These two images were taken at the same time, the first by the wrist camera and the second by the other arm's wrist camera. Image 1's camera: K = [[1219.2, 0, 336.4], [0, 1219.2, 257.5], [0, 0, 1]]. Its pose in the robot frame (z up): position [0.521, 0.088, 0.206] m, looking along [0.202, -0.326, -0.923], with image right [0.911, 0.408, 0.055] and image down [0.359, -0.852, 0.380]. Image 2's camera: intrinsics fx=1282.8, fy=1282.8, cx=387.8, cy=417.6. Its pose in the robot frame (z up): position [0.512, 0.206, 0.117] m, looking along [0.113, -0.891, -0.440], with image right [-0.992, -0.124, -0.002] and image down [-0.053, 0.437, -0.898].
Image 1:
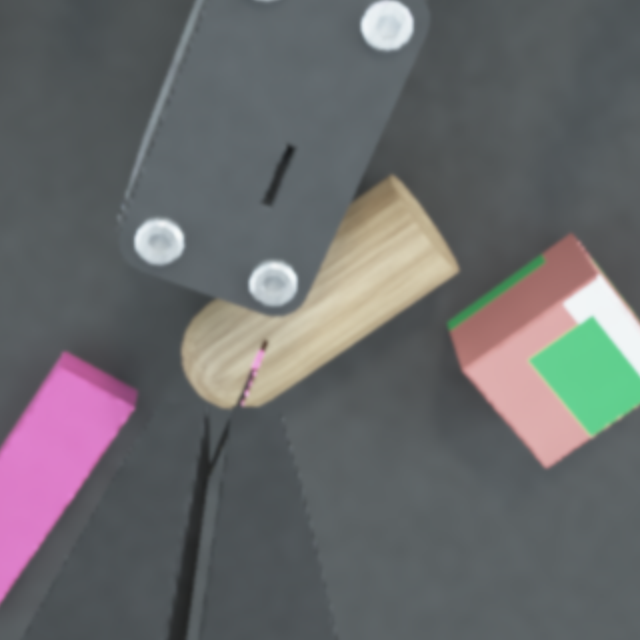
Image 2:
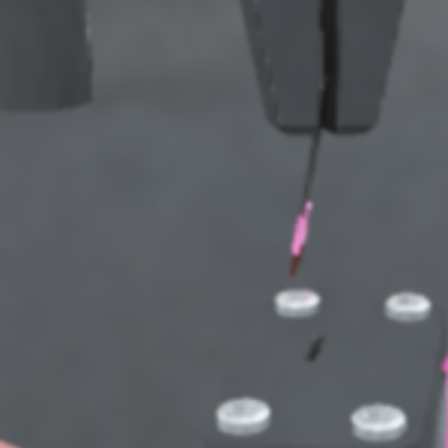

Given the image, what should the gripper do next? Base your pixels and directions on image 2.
Tilt the grasped ribbon cable's rear end 11° to the left, pivoting on its leading end. Turn it 2° clockwise, as seen from its rear end. Move the grasped ribbon cable 3 mm to the right and 28 mm toward the viewer. Then push it straight in.
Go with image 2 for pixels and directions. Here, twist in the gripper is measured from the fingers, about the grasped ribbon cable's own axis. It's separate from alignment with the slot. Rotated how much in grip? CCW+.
-18°
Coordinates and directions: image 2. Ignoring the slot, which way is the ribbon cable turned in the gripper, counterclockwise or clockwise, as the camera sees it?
It's turned clockwise in the gripper.
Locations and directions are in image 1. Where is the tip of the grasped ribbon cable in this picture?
[256, 366]
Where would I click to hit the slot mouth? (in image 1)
[278, 176]
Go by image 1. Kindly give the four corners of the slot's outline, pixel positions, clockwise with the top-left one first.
[287, 145], [295, 148], [270, 207], [262, 204]
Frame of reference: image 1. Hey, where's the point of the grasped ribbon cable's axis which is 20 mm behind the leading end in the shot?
[228, 427]
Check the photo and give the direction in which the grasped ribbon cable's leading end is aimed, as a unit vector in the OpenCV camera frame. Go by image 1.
[0.12, -0.32, 0.94]
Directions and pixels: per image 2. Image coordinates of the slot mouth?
[315, 347]
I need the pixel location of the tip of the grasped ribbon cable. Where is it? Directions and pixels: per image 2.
[295, 267]
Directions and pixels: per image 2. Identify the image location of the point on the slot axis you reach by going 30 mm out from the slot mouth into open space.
[309, 139]
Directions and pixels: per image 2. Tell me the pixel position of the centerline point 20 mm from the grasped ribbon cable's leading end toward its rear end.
[314, 147]
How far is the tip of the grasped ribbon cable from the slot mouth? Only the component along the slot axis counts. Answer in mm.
2 mm
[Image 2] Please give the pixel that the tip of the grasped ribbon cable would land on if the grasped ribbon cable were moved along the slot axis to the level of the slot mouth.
[296, 280]
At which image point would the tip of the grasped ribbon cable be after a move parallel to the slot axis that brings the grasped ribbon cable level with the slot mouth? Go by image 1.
[256, 359]
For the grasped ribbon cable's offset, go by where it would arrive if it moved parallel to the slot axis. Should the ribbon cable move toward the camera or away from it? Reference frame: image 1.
toward
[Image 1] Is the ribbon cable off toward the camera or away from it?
away
